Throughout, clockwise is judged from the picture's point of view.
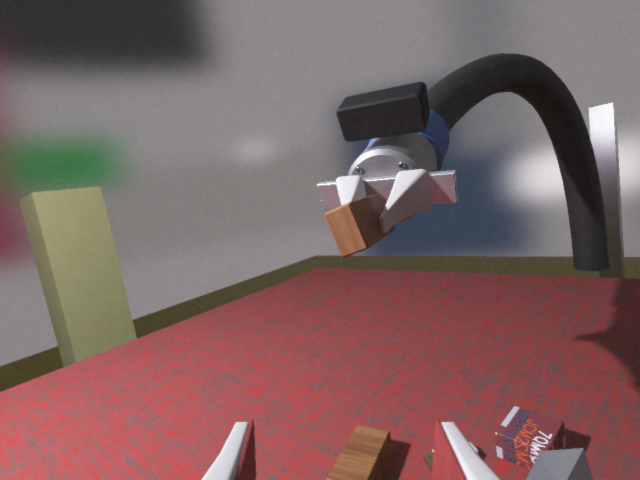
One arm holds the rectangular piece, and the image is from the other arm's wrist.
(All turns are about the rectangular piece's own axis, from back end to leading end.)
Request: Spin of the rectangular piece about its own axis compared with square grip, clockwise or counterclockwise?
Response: counterclockwise
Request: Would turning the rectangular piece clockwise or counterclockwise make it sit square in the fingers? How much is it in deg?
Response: clockwise, 20°
